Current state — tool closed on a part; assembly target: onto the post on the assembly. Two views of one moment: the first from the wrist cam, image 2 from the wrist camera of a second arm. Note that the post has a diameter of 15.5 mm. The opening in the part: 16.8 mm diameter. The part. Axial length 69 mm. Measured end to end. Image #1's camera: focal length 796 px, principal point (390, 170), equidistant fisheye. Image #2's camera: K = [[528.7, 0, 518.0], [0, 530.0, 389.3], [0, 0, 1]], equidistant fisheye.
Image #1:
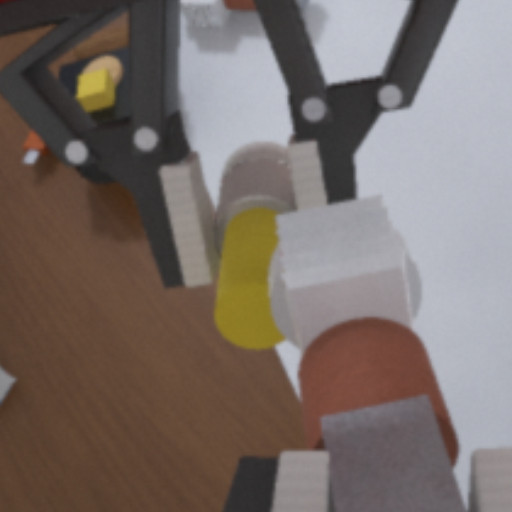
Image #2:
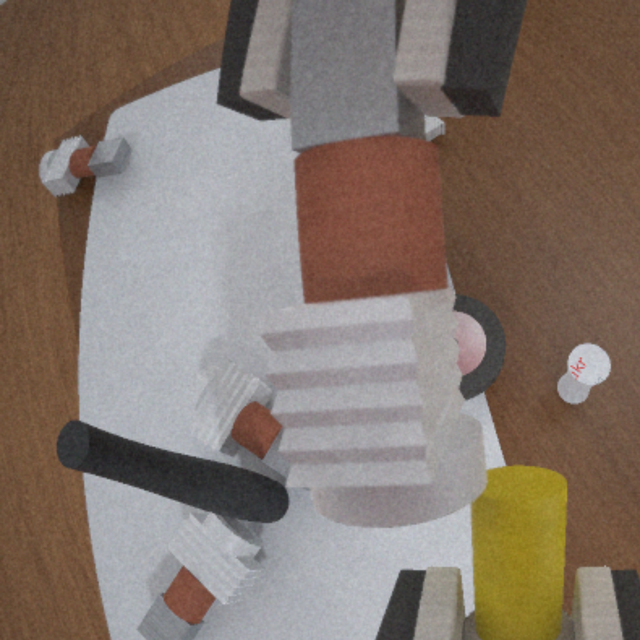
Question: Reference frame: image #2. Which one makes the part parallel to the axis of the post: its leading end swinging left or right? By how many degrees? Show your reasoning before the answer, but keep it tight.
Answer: Leading end at (399, 487)
50 mm back along its center line: (365, 136)
If it were straight, that would be at (391, 136)
The difference has a component of 24.6 px left
At about 7.2 px/mm, that's 24.6 / 7.2 = 3.4 mm
Its tail end leans asin(3.4 / 50) = 4° that way, so its leading end points right
Answer: Left, 4°
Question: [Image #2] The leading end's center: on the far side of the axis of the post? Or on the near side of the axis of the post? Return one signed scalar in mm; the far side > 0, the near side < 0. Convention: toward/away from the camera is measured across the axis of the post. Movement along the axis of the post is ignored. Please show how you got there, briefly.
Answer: Image #2: leading end at (399, 487), post at (518, 482)
Image #1: leading end at (341, 274), post at (255, 317)
Let g be the gap along the axis, d the offset away from image #2's camera, and s the offset to the right in image #2
s ≈ -18.2 mm
In image #2 it looks -1.1 mm out along the axis: 0.93 g + 0.36 d + 0.04 s = -1.1
In image #1 it looks -8.4 mm out along the axis: 0.6 g + 0.74 d + 0.29 s = -8.4
Solving: g = 1.8 mm, d = -5.7 mm
Answer: -5.7
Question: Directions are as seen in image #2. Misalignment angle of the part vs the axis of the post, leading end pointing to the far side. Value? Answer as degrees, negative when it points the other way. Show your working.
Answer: Leading end at (399, 487)
50 mm back along its center line: (365, 136)
If it were straight, that would be at (391, 136)
The difference has a component of 2.4 px to the near side
At about 2.18 px/mm, that's 2.4 / 2.18 = 1.1 mm
Its tail end leans asin(1.1 / 50) = 1° that way, so its leading end points to the far side
Answer: 1
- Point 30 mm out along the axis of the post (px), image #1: (251, 430)
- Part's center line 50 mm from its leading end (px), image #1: (389, 476)
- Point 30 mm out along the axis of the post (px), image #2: (518, 289)
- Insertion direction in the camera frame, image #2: [0.00, 0.98, 0.20]
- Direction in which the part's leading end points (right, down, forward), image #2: [0.07, 0.97, 0.23]
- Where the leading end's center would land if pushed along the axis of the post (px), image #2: (400, 499)
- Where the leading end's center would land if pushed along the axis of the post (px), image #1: (340, 268)
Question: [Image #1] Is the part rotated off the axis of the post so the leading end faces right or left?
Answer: Left
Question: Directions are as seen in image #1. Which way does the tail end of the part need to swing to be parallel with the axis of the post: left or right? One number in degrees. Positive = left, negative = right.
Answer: 3
